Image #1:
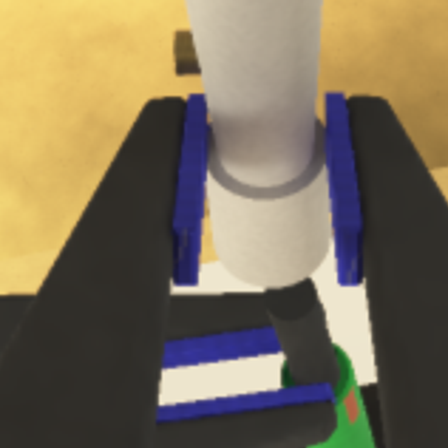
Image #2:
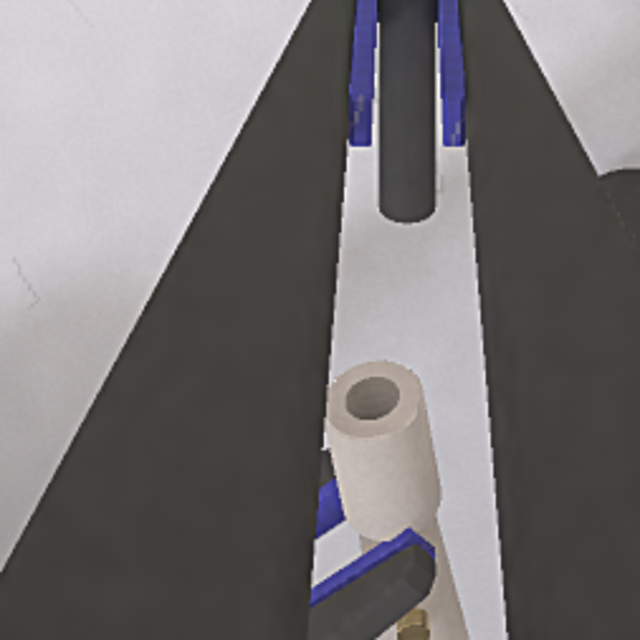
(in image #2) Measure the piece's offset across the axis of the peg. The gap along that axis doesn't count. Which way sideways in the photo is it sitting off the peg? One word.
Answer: left
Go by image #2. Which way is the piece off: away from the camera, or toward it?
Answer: away
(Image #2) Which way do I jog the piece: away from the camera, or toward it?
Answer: toward
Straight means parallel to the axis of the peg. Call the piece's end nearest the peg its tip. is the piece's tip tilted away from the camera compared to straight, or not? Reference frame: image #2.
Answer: no
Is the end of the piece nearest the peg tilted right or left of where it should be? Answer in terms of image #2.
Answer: left
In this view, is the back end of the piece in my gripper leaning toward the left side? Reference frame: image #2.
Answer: No
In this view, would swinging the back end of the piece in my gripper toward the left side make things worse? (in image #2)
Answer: No
